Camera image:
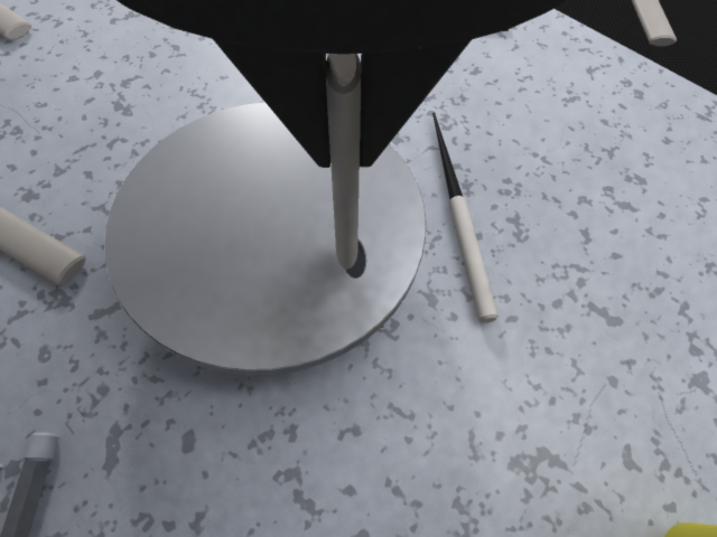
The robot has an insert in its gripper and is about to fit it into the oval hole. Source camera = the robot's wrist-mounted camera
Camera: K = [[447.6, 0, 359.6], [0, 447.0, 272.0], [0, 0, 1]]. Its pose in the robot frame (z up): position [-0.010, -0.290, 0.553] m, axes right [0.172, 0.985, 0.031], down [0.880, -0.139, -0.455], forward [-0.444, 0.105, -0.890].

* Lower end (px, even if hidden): (346, 250)
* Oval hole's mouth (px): (353, 256)
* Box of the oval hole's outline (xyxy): [342, 236, 365, 277]
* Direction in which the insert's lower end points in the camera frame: [-0.01, 0.50, 0.87]
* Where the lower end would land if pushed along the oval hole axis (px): (346, 261)
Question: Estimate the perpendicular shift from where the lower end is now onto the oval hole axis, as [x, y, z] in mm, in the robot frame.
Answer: [-1.4, 2.6, 0.0]
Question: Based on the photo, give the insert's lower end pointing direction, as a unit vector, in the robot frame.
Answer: [0.05, 0.01, -1.00]
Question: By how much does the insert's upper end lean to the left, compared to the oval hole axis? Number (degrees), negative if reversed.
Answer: 1
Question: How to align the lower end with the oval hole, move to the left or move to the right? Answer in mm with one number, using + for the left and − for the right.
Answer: -2.3
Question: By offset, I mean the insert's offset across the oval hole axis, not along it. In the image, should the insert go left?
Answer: No
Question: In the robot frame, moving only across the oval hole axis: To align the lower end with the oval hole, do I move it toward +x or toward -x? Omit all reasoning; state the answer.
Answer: -x
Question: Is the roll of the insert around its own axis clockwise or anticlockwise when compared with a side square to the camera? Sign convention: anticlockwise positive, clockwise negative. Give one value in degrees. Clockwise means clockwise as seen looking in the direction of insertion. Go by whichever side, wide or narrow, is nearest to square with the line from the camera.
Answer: 0
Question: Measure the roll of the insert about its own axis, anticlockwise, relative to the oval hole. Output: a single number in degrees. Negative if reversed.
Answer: -5
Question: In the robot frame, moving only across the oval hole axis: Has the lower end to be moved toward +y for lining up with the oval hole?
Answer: Yes
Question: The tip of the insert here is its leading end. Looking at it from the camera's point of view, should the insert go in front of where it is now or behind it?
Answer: behind
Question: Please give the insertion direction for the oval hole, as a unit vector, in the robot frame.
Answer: [0.00, 0.00, -1.00]
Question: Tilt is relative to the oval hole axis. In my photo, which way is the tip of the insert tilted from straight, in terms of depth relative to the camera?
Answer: Toward the camera
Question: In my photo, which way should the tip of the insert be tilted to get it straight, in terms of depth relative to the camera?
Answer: Away from the camera
